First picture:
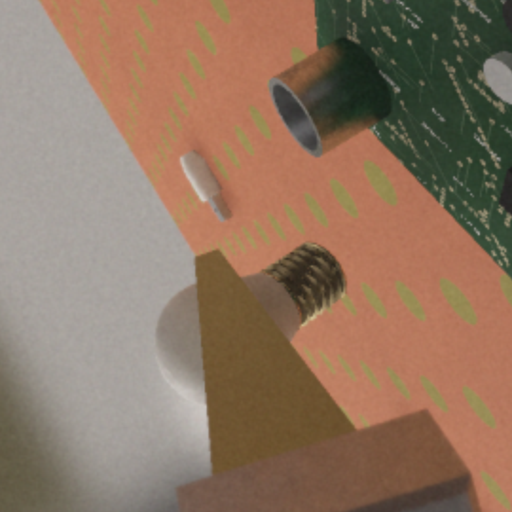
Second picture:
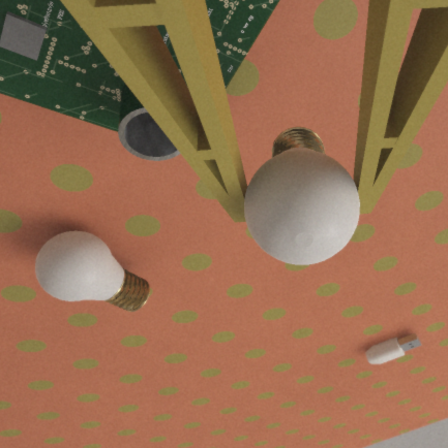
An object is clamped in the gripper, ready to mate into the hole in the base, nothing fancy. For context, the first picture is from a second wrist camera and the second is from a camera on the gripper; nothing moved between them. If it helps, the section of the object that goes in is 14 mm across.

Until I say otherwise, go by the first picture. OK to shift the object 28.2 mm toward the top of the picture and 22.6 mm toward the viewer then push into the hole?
No. Swing the object's back end 20 degrees away from the viewer, pivoting on its leading end. Then make that move, and push it straight in.
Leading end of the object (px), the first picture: (323, 269)
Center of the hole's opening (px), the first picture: (294, 117)
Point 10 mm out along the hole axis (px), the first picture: (249, 144)
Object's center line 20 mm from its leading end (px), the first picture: (252, 318)
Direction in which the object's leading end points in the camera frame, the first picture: [0.81, -0.44, 0.39]
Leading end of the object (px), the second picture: (298, 150)
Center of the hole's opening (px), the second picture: (154, 135)
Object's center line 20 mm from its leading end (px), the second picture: (300, 186)
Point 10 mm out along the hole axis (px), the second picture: (155, 162)
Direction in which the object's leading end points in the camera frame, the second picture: [-0.05, -0.54, 0.84]
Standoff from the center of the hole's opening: 5.9 mm
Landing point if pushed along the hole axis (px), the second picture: (294, 135)
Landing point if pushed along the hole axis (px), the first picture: (347, 255)
